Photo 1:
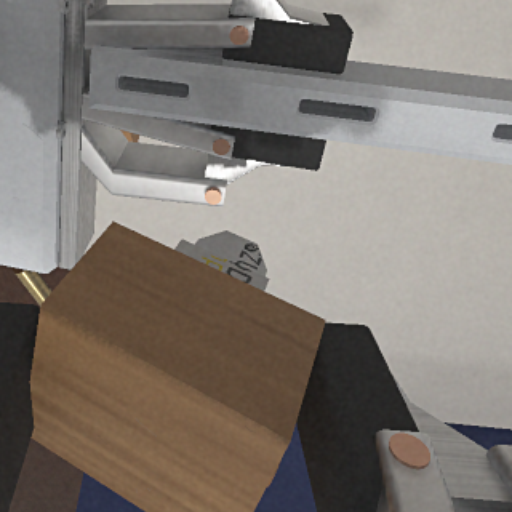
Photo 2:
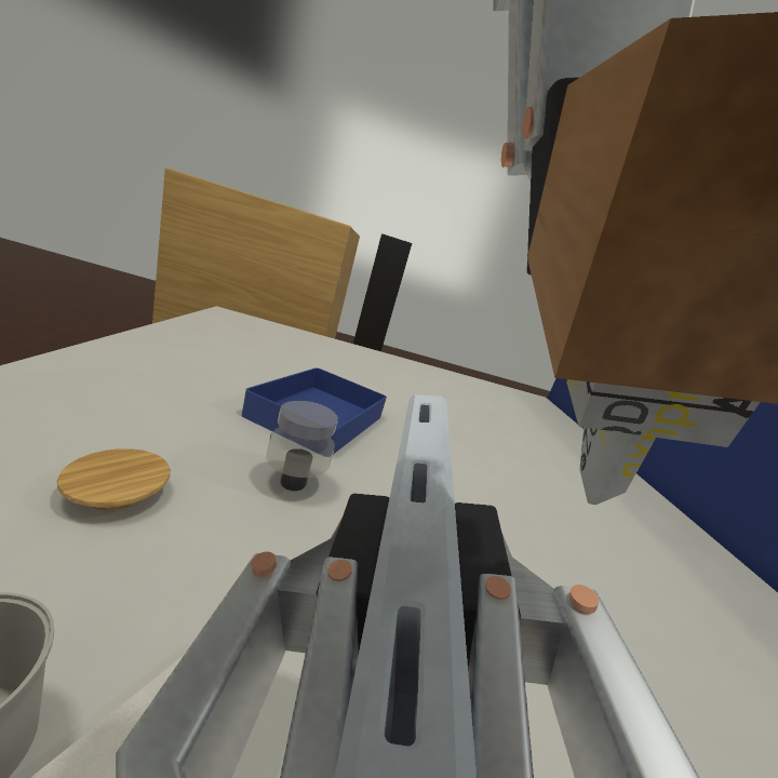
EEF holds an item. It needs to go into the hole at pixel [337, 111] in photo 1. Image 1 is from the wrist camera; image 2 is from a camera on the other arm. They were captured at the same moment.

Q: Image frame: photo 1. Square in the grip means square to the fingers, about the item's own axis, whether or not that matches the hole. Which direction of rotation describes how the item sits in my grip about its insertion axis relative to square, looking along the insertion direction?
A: Clockwise
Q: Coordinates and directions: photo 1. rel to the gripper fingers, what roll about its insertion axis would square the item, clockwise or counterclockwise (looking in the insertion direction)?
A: counterclockwise
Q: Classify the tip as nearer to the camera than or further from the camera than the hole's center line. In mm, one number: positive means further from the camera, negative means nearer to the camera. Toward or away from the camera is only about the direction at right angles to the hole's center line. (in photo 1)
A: 22.1
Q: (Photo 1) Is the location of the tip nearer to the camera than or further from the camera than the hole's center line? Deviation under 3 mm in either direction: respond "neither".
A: further
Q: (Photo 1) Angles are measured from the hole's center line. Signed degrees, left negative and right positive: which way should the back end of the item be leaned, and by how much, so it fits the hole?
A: +16°
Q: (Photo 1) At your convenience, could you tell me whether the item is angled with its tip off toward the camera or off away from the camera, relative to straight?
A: Away
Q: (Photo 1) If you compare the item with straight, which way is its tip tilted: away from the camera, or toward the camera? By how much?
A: Away from the camera, 6 degrees
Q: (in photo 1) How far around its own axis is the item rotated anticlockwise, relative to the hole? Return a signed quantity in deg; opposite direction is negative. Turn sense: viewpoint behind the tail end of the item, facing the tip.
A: -7
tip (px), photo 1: (240, 239)
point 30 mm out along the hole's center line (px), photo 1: (367, 170)
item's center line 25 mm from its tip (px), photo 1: (206, 303)
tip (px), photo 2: (587, 485)
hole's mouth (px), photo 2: (419, 479)
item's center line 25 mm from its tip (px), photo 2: (641, 368)
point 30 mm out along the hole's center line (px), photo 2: (425, 360)
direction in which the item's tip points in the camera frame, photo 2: [0.01, 0.82, 0.57]
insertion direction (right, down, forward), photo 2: [-0.03, 0.95, 0.31]
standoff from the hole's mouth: 12.8 mm
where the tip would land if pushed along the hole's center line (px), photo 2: (574, 543)
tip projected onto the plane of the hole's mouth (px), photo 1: (240, 211)
